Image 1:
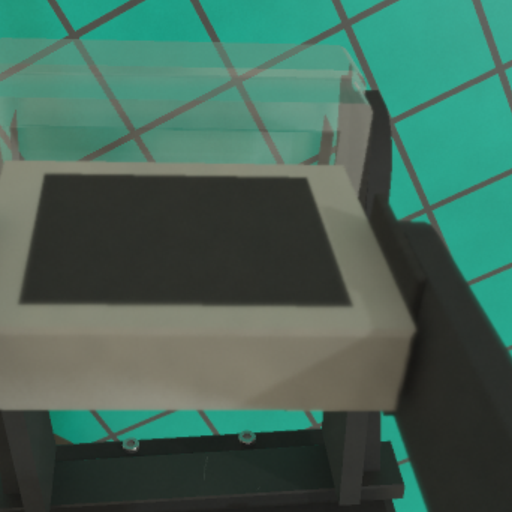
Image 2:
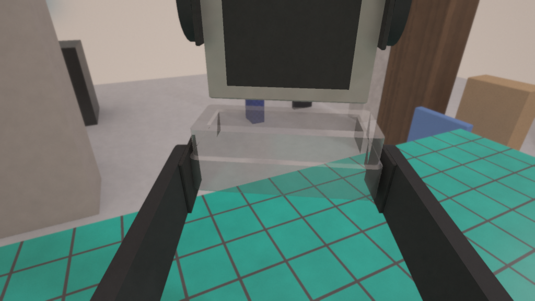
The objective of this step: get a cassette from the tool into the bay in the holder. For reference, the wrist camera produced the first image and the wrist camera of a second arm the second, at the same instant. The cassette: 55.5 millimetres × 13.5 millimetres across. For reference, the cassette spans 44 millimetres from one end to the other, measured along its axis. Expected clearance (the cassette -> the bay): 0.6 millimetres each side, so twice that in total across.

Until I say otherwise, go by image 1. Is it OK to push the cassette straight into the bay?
Yes. It's lined up and straight, so guide it straight in.
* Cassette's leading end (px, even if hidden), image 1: (173, 196)
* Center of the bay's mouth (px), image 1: (171, 170)
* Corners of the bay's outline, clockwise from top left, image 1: (9, 129), (335, 135), (323, 207), (14, 203)
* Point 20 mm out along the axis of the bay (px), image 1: (176, 229)
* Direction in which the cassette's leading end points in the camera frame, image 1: [-0.03, -0.53, 0.84]
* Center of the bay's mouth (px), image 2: (286, 119)
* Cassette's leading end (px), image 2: (287, 95)
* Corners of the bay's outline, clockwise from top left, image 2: (219, 109), (357, 115), (364, 130), (209, 123)
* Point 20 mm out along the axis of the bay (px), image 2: (288, 67)
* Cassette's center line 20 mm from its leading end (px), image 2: (289, 38)
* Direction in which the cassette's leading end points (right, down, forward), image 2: [-0.01, 0.87, 0.48]
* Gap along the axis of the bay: 9.6 mm
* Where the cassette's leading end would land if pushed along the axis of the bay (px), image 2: (286, 119)
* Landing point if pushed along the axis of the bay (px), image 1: (171, 170)
